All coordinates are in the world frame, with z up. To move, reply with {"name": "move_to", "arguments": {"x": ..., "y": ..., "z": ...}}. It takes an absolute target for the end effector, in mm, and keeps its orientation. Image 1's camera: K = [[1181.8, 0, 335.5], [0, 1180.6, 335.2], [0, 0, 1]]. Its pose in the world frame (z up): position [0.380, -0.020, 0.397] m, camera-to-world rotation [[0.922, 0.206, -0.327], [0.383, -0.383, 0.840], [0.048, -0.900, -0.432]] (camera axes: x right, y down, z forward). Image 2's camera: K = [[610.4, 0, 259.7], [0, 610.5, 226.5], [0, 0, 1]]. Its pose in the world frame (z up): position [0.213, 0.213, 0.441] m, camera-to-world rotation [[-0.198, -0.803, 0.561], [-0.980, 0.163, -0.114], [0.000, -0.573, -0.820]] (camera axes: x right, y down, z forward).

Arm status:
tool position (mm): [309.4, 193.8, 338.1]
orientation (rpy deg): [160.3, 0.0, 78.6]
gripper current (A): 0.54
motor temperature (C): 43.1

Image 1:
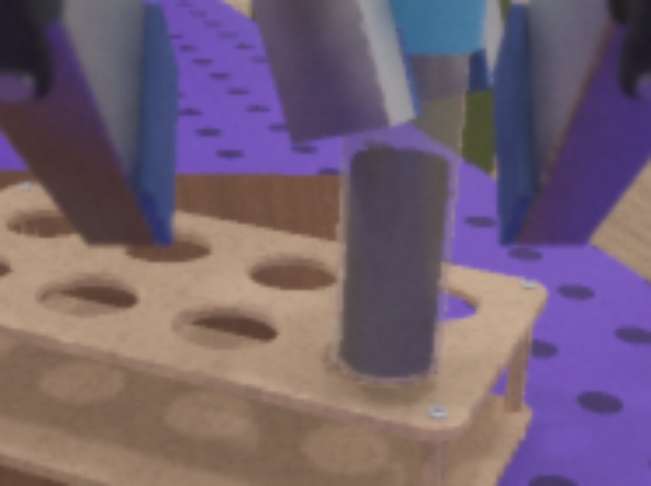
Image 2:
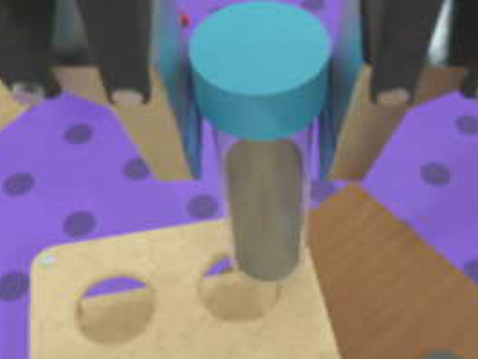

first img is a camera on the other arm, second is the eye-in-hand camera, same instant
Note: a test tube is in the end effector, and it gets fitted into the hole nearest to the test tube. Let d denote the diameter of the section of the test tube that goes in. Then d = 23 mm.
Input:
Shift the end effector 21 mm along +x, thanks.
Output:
{"name": "move_to", "arguments": {"x": 330.4, "y": 193.8, "z": 338.1}}
